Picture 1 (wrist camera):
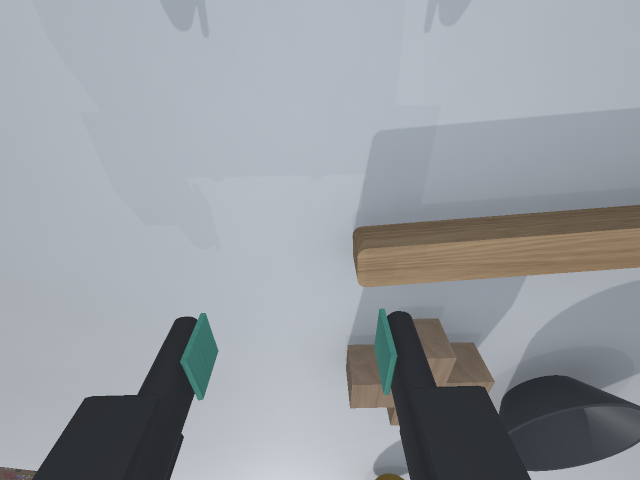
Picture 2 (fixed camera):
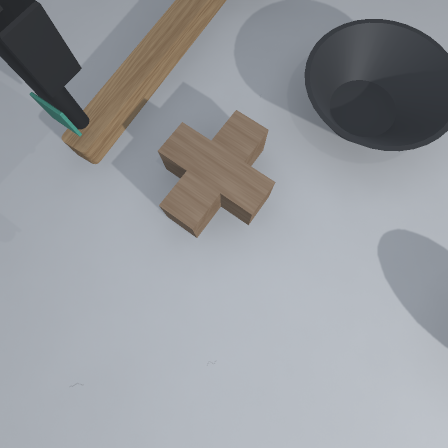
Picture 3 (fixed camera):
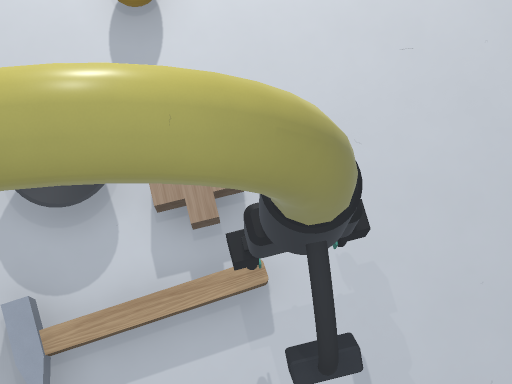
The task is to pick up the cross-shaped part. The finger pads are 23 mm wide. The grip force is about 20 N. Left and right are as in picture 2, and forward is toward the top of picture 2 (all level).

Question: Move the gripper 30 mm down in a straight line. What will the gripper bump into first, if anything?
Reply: The hammer
